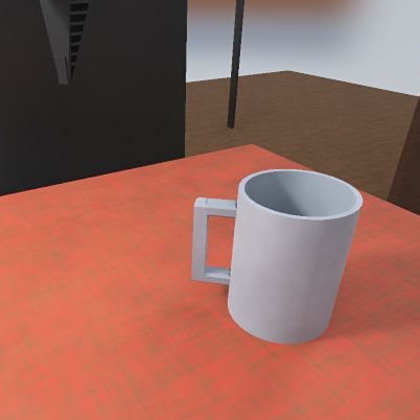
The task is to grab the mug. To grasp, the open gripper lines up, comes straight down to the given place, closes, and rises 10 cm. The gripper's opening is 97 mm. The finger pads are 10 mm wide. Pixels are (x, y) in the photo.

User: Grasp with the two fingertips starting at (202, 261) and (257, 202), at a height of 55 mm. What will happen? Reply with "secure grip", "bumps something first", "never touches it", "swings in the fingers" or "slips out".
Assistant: secure grip
